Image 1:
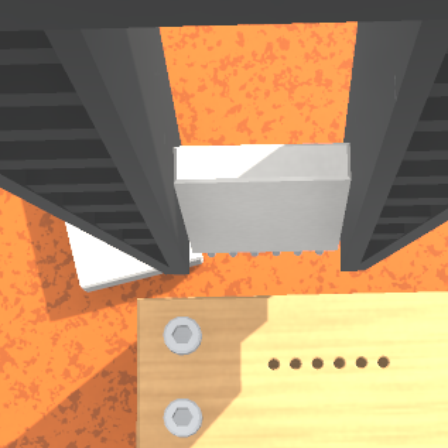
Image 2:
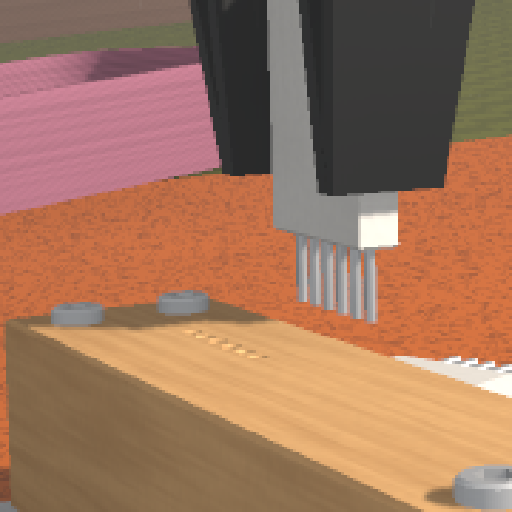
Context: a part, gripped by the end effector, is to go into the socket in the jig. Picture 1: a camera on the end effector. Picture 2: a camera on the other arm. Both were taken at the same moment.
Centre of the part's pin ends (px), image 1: (265, 252)
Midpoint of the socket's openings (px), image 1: (328, 363)
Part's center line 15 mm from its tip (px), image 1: (263, 212)
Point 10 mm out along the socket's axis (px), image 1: (331, 347)
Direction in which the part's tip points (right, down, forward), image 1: [0.03, 0.15, 0.99]
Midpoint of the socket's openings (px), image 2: (224, 343)
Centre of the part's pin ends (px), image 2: (335, 310)
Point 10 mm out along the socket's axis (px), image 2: (220, 216)
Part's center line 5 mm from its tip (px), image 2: (334, 252)
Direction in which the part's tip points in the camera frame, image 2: [0.03, 1.00, 0.05]
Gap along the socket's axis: 0.2 mm
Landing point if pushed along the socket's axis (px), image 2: (335, 313)
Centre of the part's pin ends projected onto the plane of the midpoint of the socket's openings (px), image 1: (265, 252)
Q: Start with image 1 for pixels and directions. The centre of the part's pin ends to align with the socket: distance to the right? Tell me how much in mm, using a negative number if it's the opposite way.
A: 7.2
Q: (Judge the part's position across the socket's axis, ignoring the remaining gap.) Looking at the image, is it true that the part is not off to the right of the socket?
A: Yes
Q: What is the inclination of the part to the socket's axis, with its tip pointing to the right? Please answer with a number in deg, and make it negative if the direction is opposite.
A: -1
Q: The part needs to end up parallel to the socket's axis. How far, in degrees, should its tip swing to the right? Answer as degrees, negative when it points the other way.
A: 1
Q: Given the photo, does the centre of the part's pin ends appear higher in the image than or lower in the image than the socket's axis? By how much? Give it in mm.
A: Higher, 13.3 mm
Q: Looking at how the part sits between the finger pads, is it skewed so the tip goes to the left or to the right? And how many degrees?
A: 0°
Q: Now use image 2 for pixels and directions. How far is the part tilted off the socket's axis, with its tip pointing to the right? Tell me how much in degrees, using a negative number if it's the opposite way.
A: 0
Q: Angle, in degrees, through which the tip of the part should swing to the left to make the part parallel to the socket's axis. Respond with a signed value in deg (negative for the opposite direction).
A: 0
